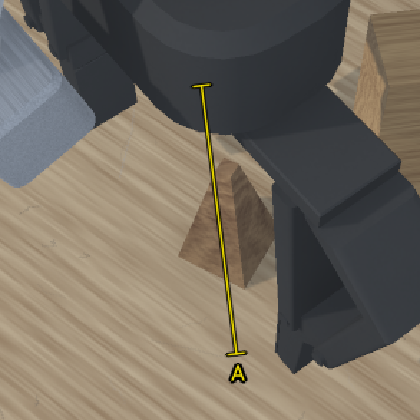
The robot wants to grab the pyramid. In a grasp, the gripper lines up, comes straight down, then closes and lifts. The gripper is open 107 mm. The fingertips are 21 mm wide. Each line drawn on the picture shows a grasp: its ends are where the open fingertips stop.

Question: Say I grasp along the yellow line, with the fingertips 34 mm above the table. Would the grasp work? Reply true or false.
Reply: true
